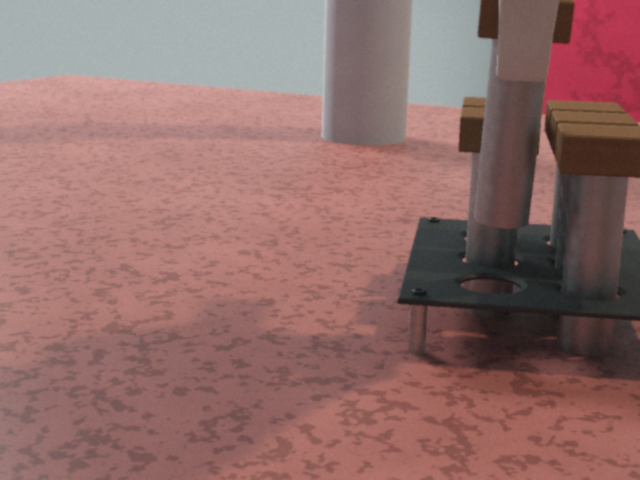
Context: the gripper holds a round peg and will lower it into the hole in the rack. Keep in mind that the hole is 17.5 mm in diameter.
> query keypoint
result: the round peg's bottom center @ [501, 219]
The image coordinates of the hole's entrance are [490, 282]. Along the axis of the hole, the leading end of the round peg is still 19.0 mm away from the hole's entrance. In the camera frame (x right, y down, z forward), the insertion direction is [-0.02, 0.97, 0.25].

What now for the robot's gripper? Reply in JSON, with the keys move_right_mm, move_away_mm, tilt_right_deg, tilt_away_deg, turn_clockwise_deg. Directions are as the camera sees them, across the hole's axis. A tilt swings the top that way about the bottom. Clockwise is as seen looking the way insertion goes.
{"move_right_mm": -1.7, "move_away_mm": 0.8, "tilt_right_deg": -2, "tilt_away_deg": 5, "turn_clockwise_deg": 0}
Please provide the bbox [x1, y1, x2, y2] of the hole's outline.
[460, 274, 521, 291]
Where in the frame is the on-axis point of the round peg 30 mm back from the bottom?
[512, 115]
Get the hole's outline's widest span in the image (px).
61 px
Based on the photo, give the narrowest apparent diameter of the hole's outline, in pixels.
17 px
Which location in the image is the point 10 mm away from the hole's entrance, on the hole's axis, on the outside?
[493, 249]
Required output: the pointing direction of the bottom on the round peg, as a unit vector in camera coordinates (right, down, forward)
[-0.04, 0.94, 0.33]
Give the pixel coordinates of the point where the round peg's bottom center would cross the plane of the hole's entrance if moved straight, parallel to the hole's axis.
[496, 284]
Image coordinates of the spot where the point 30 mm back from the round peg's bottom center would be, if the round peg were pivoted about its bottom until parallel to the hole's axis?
[508, 113]
